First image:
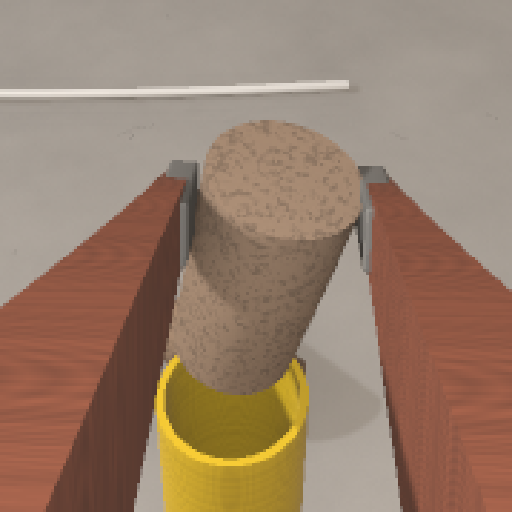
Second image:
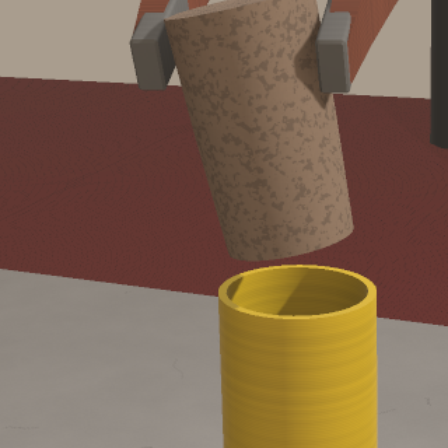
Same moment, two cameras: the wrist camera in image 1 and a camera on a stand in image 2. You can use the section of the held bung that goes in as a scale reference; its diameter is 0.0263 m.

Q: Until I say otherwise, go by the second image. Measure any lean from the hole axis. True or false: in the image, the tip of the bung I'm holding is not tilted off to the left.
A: True
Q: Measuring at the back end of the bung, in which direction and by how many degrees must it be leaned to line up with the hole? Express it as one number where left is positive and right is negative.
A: -11°
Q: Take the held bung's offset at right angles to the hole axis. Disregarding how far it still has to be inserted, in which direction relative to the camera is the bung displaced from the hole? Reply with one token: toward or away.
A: toward
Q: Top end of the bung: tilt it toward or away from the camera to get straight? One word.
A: toward
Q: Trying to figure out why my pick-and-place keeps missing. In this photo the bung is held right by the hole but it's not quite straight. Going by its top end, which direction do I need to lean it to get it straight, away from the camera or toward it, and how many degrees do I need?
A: Toward the camera, 3°
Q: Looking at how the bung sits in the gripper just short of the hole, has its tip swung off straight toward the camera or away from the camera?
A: Its tip has swung 3° toward the camera.
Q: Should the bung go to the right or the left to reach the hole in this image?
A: The right
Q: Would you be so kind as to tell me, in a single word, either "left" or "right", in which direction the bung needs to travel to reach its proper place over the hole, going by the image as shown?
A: right
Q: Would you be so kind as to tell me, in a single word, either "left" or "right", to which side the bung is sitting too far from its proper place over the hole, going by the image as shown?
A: left
